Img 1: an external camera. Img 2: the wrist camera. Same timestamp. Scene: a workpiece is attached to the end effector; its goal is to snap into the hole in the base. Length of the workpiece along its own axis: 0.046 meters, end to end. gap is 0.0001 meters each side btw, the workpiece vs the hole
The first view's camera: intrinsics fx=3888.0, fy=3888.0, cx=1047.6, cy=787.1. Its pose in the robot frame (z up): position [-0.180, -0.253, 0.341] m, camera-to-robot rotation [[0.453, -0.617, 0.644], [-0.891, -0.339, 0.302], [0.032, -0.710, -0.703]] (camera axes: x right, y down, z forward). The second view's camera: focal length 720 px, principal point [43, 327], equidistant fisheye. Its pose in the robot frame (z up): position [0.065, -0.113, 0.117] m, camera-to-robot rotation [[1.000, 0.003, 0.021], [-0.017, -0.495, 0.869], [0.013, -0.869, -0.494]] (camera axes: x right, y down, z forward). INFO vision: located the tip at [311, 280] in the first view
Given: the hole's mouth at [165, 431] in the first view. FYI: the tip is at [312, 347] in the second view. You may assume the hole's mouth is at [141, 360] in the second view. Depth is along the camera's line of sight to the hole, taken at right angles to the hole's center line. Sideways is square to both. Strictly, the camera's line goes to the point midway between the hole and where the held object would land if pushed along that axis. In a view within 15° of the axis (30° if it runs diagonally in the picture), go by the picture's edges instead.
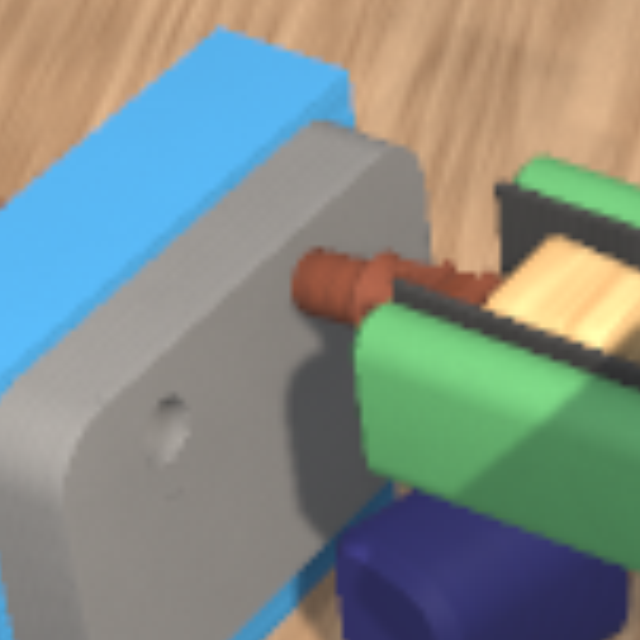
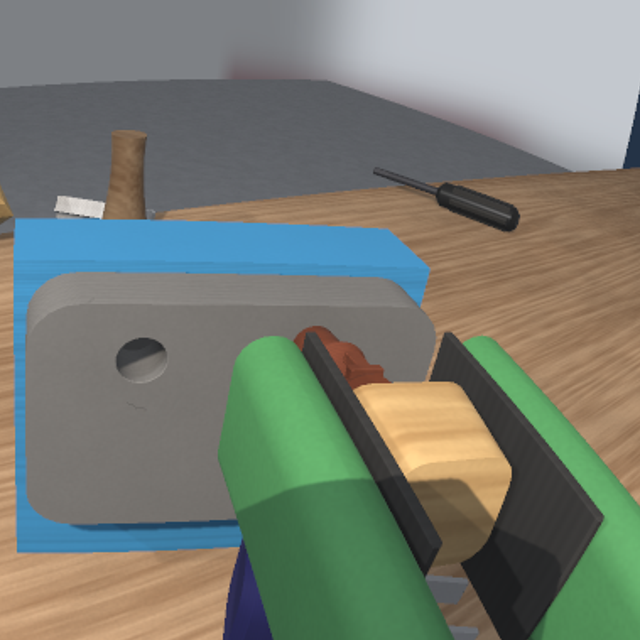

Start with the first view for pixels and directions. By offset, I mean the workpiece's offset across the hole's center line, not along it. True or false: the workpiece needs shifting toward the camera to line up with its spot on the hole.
True

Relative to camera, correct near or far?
Near

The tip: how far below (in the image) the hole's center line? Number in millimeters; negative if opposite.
-22.1

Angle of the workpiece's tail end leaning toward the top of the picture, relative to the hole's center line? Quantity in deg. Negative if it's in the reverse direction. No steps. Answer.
4.7

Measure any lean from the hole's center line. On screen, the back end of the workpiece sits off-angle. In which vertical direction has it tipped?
Up

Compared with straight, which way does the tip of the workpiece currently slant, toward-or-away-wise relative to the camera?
Away from the camera

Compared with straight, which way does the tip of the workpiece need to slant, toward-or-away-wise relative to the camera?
Toward the camera
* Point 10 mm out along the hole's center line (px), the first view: [238, 459]
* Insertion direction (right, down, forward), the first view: [-0.89, -0.34, 0.30]
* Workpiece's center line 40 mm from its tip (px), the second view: [423, 488]
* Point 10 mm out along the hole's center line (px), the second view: [150, 397]
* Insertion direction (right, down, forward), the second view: [-0.02, -0.49, 0.87]
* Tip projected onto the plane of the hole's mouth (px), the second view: [311, 345]
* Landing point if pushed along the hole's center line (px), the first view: [307, 279]
